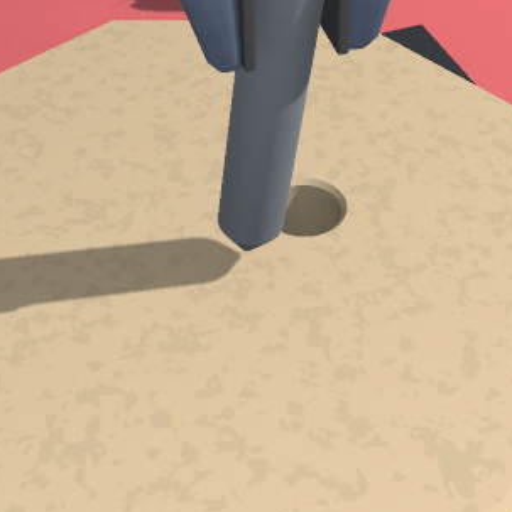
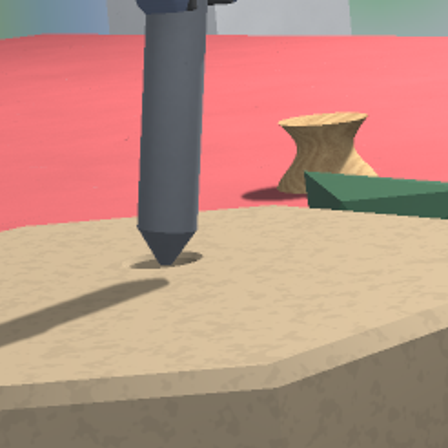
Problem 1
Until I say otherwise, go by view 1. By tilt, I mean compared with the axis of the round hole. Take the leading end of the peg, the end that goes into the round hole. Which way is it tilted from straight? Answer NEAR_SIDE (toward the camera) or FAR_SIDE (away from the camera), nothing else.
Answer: FAR_SIDE
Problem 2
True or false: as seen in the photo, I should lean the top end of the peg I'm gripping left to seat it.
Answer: True
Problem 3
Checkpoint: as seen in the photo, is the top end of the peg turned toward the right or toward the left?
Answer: right
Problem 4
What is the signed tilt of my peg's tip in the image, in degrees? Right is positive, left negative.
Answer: -7°
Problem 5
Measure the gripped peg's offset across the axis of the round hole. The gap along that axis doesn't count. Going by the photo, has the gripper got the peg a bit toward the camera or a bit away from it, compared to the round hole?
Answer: A bit toward the camera, 7.6 mm.
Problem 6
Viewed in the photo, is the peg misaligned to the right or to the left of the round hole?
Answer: Left
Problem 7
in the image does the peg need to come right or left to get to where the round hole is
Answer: right
